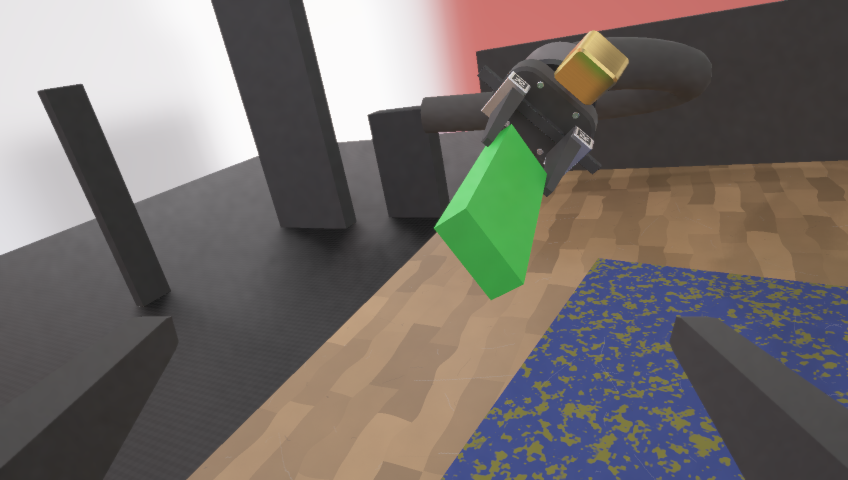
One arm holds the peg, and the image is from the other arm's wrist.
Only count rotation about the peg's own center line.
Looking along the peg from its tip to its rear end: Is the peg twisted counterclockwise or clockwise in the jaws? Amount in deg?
clockwise, 14 deg
